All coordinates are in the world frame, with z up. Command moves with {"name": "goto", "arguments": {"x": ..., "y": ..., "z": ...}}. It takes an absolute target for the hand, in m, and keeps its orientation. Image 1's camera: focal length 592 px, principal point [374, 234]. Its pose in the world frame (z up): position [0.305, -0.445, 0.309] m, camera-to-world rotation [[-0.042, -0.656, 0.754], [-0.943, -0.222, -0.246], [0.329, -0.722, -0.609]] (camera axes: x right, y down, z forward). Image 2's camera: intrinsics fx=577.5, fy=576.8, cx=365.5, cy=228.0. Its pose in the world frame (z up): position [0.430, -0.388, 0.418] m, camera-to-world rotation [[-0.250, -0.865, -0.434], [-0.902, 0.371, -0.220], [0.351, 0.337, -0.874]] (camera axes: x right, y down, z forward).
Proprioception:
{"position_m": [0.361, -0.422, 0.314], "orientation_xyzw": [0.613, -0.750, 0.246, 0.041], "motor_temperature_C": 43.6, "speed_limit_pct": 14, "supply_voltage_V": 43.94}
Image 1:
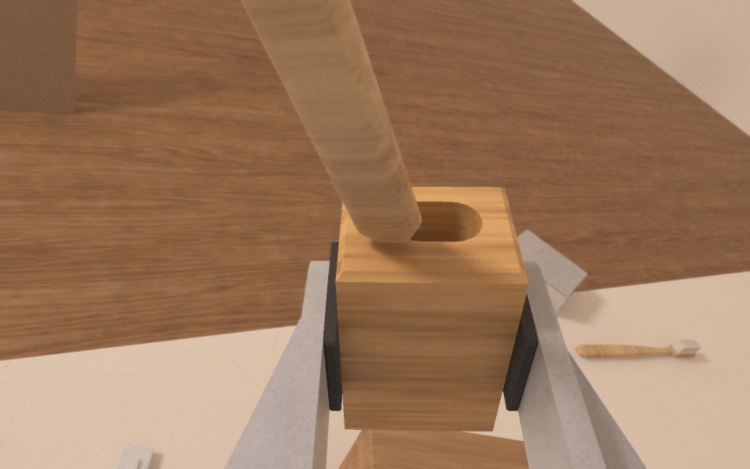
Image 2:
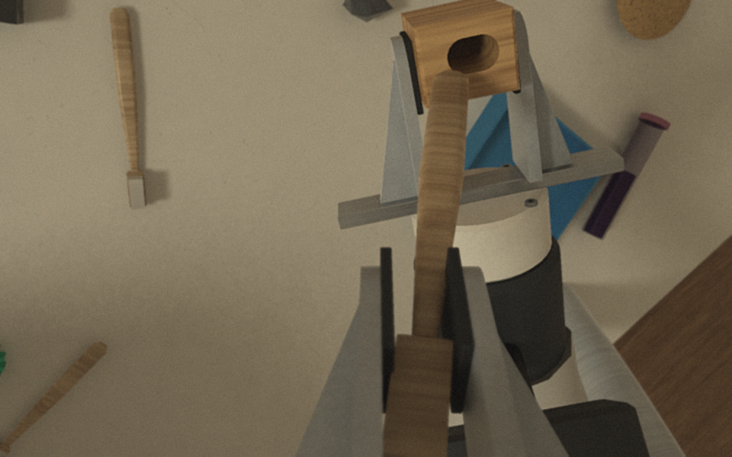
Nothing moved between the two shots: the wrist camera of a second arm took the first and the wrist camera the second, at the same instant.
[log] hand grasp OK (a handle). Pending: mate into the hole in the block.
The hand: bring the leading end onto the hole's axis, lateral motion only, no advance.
{"name": "goto", "arguments": {"x": 0.366, "y": -0.430, "z": 0.317}}
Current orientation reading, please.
[0.613, -0.750, 0.246, 0.041]
